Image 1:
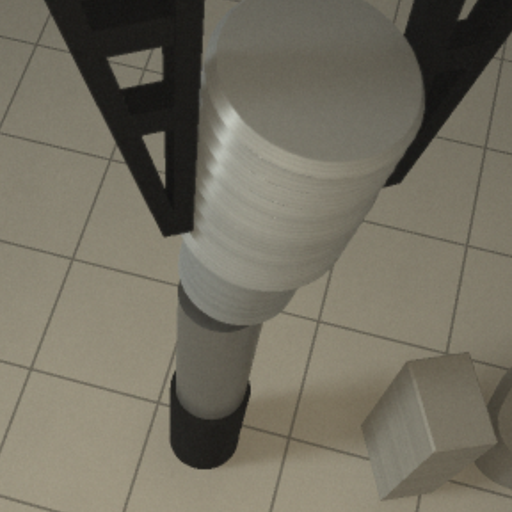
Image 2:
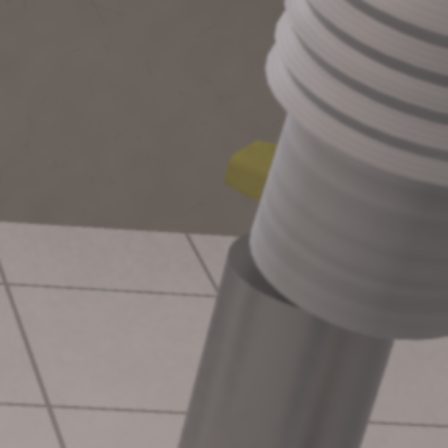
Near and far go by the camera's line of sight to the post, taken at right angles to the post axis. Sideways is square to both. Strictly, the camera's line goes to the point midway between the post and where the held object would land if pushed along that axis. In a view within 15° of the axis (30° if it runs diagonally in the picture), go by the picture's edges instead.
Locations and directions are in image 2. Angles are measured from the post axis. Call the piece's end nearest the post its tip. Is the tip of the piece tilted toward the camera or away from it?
away
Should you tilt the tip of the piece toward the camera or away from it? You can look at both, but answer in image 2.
toward
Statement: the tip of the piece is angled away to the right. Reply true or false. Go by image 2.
false
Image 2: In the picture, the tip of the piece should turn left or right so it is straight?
right
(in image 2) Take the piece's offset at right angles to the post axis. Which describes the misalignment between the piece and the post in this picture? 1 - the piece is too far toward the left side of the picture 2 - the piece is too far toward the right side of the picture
2
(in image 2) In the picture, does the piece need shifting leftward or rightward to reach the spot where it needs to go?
It needs shifting leftward.
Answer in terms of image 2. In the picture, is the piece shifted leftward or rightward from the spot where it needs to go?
It's shifted rightward.
